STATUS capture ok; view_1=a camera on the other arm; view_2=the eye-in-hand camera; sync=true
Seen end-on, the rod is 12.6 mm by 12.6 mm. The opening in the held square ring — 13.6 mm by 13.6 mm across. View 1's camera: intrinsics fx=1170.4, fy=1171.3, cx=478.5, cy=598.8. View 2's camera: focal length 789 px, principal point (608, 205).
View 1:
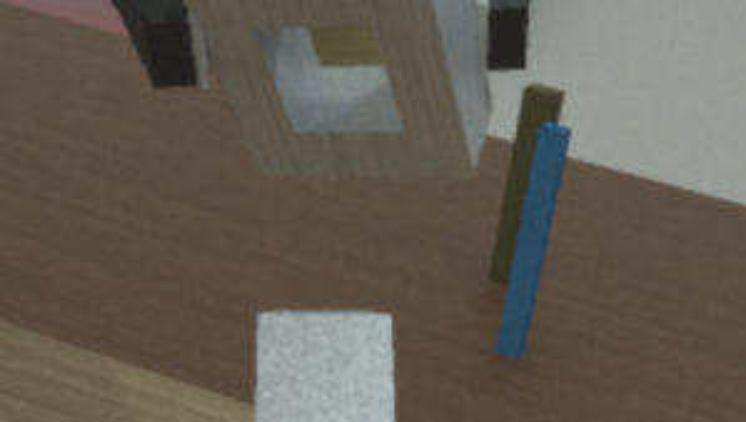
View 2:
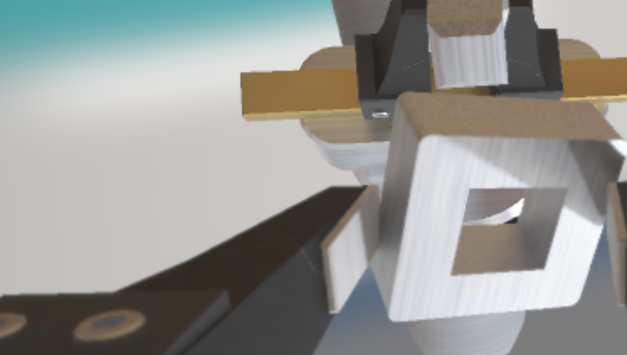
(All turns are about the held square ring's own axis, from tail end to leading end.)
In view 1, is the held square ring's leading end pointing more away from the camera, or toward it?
Toward
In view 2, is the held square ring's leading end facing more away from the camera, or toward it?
Away
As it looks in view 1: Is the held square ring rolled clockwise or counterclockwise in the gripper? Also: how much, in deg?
17 deg counterclockwise
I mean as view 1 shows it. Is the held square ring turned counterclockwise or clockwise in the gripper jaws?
Counterclockwise
